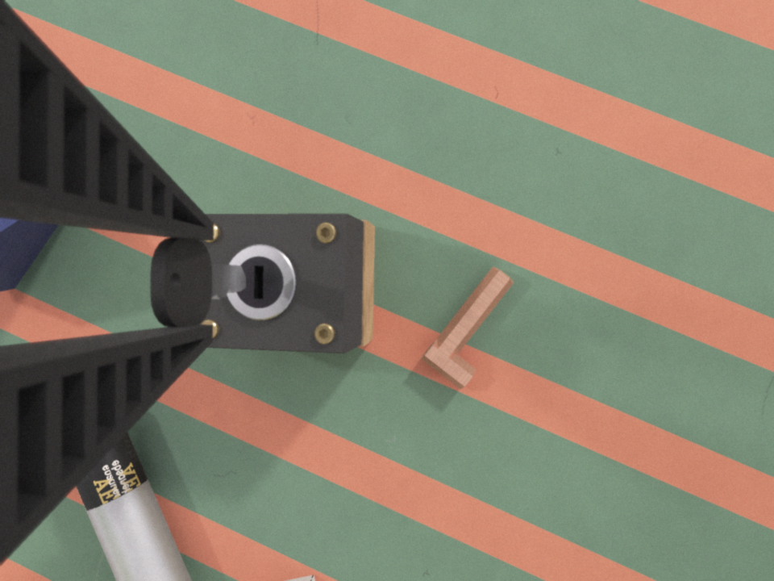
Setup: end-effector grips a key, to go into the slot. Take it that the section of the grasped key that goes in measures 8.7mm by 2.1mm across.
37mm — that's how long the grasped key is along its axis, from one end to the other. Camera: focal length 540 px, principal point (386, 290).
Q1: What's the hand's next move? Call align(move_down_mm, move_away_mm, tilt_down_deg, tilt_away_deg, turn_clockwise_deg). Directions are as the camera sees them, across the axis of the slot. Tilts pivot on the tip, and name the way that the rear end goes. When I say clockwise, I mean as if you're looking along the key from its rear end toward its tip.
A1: align(0.1, -0.3, 0, 0, 0)
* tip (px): (242, 282)
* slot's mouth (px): (258, 282)
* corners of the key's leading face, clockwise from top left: (238, 277), (245, 277), (245, 287), (238, 287)
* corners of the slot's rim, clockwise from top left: (254, 265), (263, 265), (263, 299), (254, 298)
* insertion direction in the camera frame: [0.18, -0.02, 0.98]
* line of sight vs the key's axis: 25 deg
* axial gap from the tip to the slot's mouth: 10.0 mm
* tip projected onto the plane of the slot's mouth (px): (257, 282)
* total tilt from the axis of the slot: 0 deg
